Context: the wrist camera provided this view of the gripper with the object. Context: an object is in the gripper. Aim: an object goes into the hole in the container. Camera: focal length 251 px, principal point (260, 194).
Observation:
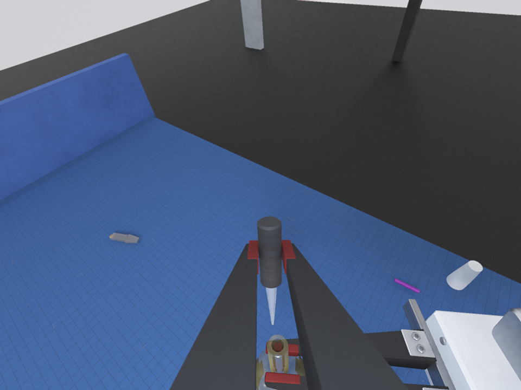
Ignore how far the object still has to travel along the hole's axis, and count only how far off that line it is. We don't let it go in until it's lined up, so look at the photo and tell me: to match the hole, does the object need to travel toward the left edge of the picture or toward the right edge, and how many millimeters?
Toward the right edge, 1.9 mm
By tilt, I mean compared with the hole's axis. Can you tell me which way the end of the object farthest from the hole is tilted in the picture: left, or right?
Right
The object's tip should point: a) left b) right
b
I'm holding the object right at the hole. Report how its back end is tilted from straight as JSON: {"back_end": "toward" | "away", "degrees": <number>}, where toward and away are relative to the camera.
{"back_end": "away", "degrees": 12}
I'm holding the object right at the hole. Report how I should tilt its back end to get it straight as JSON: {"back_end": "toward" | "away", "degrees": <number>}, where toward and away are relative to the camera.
{"back_end": "toward", "degrees": 12}
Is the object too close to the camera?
No.
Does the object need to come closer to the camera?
Yes.
